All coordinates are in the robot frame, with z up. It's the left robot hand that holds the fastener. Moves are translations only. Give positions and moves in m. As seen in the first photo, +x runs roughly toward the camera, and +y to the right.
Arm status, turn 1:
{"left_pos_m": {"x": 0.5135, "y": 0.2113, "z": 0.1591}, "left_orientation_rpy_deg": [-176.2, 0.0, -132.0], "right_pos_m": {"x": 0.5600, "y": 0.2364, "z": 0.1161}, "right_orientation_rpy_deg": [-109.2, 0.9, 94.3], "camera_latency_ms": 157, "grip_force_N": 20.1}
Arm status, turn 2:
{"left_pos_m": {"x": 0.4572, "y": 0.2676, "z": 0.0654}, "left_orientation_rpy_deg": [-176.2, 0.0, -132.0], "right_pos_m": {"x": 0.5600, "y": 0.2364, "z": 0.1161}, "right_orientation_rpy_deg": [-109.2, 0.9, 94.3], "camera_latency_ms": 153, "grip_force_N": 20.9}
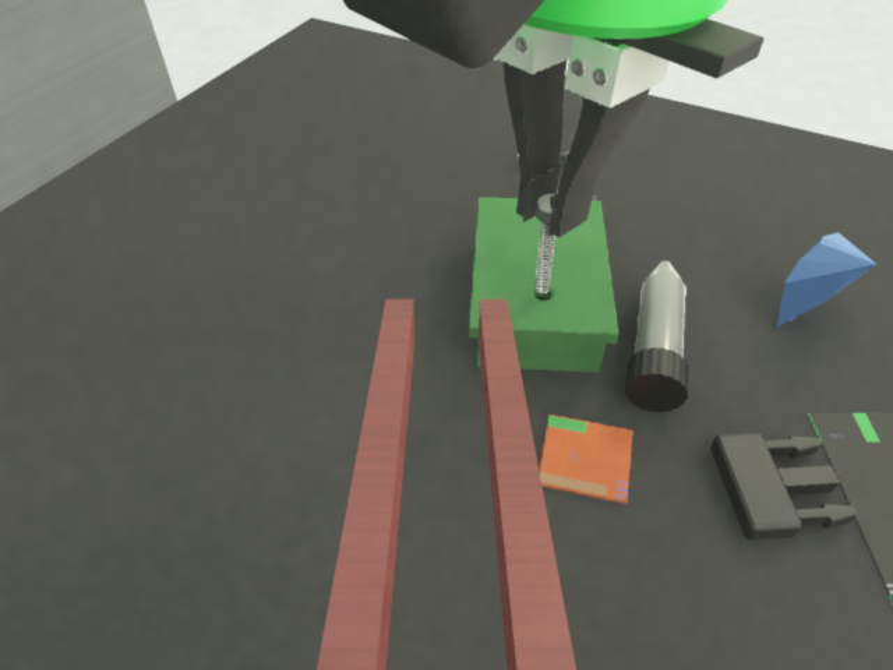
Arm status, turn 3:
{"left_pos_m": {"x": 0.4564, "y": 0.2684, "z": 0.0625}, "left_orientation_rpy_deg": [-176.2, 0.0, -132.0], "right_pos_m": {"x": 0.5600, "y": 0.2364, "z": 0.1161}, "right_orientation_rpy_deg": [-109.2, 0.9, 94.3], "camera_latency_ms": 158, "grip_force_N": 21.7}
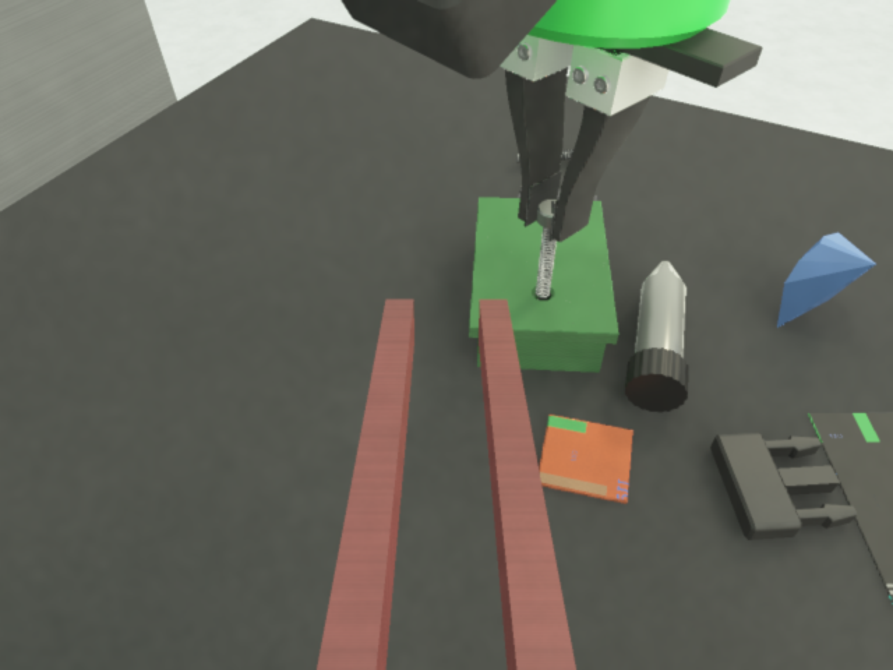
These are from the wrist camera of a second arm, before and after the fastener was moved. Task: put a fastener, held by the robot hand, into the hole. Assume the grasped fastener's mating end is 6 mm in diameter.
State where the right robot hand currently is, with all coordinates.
{"x": 0.5600, "y": 0.2364, "z": 0.1161}
